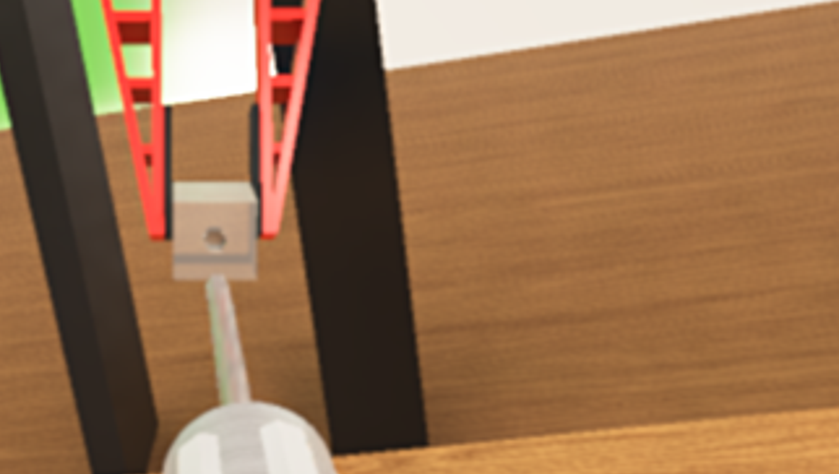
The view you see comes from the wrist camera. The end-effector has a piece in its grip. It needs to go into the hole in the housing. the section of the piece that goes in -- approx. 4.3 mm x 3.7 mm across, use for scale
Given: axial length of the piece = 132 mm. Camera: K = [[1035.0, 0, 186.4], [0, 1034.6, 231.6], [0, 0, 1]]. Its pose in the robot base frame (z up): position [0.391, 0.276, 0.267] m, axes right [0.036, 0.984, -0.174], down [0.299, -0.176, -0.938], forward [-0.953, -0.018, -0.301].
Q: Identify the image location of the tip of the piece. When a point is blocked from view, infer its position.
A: (217, 284)

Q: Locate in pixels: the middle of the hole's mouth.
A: (215, 241)

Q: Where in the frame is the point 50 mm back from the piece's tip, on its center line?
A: (231, 376)

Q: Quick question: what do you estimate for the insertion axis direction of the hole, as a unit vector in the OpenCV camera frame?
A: [-0.01, -0.22, 0.98]

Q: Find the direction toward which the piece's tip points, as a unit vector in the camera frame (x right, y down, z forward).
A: [-0.01, -0.22, 0.98]

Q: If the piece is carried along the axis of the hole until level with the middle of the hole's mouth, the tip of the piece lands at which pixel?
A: (212, 257)

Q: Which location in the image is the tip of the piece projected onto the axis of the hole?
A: (219, 266)

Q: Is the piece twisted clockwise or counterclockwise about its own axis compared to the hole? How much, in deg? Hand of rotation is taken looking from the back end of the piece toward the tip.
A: Can't tell exactly from this view: somewhere between 6° clockwise and 25° counterclockwise. I'd look again from closer, or from another side.

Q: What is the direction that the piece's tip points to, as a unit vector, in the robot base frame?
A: [-1.00, 0.01, -0.09]

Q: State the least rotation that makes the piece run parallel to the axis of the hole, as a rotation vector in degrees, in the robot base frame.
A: [0, 0, 0]

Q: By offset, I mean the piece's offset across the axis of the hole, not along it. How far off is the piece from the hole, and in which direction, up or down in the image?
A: 3.6 mm down

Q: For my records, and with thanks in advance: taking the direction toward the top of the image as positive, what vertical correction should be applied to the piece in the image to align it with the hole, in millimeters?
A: +3.6 mm

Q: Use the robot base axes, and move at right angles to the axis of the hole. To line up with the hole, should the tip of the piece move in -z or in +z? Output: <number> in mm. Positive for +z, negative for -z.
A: +3.4

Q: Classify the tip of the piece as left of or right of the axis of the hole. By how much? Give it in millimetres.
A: left, 0.5 mm

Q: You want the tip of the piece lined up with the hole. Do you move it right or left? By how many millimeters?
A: right, 0.5 mm
